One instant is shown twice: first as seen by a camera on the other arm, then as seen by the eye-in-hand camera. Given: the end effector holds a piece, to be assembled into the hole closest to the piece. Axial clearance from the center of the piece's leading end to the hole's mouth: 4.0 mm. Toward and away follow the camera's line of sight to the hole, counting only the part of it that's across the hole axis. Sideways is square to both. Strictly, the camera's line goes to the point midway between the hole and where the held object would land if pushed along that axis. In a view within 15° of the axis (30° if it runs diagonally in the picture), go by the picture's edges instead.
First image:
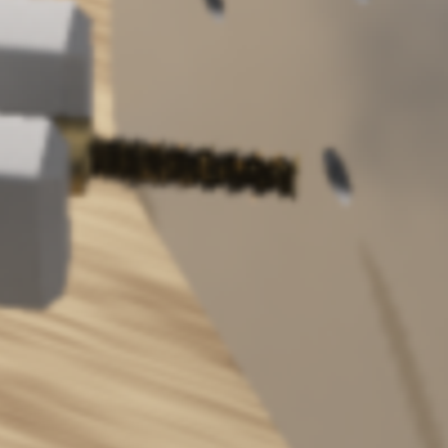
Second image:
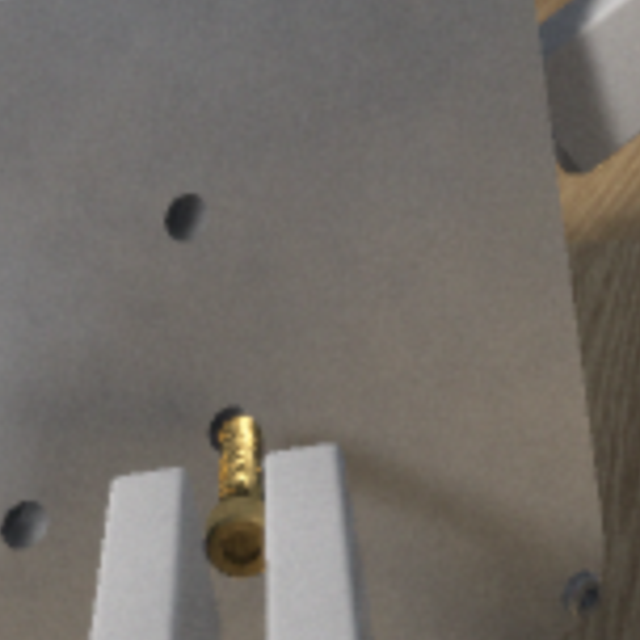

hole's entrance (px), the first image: (337, 175)
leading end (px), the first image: (298, 177)
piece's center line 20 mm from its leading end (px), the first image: (92, 157)
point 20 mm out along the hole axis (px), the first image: (150, 243)
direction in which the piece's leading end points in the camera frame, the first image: [0.99, 0.09, -0.05]
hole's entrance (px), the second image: (229, 429)
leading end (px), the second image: (241, 435)
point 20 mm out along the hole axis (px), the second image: (325, 489)
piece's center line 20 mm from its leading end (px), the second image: (241, 526)
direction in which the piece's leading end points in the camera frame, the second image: [0.00, -0.31, 0.95]
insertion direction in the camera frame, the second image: [-0.53, -0.18, 0.83]
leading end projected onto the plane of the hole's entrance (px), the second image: (223, 423)
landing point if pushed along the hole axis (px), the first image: (334, 164)
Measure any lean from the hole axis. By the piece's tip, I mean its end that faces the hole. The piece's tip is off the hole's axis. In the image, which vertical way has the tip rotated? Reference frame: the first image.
Down
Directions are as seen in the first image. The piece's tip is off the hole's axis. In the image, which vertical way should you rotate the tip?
Up
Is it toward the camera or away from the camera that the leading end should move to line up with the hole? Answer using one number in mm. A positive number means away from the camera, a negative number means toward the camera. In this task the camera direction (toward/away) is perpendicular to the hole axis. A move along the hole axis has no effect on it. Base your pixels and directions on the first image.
0
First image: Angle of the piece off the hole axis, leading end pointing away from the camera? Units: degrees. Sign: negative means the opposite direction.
-21
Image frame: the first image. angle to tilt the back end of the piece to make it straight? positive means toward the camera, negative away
+21°
